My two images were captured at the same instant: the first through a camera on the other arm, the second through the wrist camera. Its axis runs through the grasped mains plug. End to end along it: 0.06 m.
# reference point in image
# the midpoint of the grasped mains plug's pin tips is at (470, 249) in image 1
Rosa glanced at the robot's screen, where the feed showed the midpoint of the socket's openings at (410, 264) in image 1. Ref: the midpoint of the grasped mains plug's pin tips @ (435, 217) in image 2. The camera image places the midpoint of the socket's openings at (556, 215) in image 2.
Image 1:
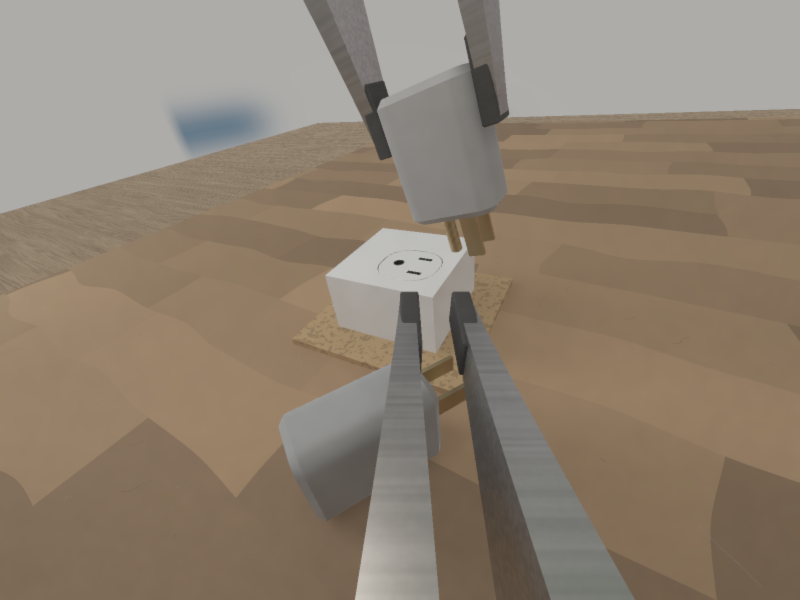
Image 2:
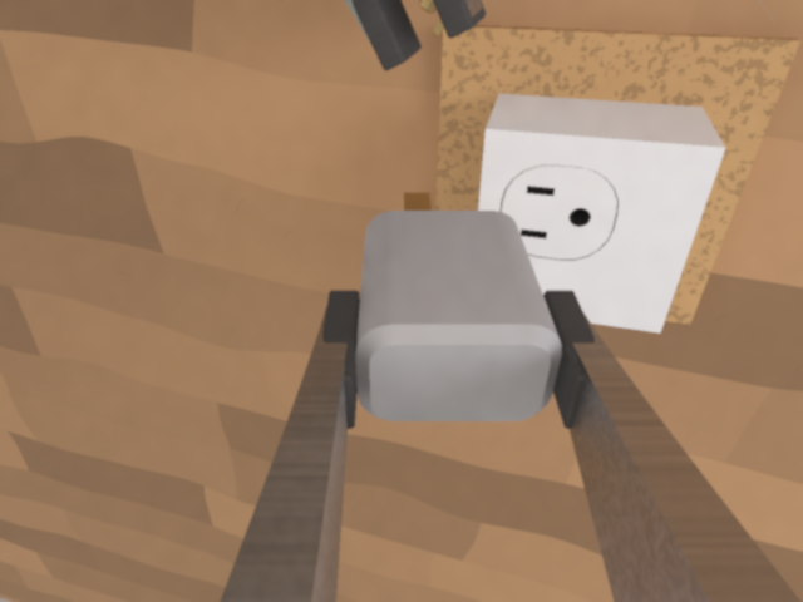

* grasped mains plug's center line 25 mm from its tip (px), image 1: (454, 188)
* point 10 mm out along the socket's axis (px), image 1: (407, 245)
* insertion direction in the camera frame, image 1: [0.11, 0.81, 0.58]
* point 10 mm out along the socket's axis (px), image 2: (555, 233)
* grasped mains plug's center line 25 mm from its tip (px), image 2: (442, 270)
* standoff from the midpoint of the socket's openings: 13.4 mm
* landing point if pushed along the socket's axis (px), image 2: (445, 195)
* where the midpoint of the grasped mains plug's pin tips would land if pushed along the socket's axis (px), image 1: (470, 277)

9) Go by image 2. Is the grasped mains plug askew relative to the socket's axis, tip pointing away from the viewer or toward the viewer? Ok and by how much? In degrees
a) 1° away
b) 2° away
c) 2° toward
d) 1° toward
b

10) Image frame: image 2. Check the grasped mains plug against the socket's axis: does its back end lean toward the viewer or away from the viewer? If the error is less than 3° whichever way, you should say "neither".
neither

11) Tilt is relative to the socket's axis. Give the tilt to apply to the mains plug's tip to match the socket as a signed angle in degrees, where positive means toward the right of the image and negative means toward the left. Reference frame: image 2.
+15°
